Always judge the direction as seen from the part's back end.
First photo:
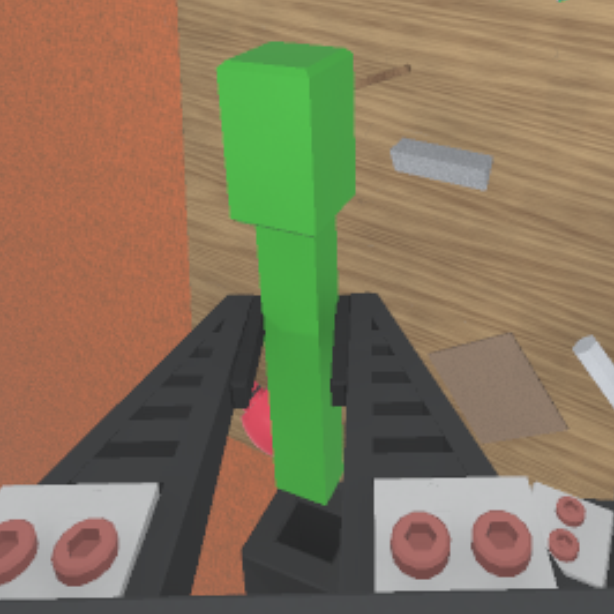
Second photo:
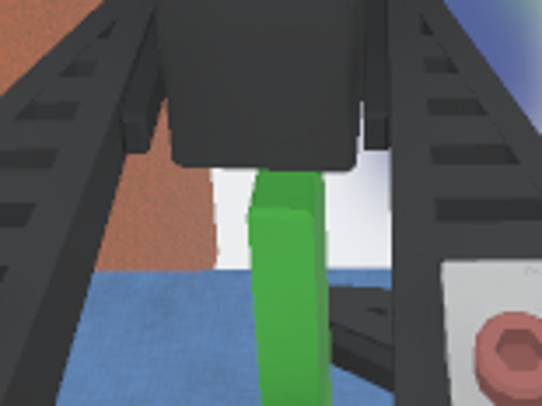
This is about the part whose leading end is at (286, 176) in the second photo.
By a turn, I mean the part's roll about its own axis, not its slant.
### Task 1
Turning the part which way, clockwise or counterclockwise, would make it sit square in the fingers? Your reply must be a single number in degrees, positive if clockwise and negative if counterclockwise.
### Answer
-23
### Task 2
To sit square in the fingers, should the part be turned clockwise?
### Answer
No
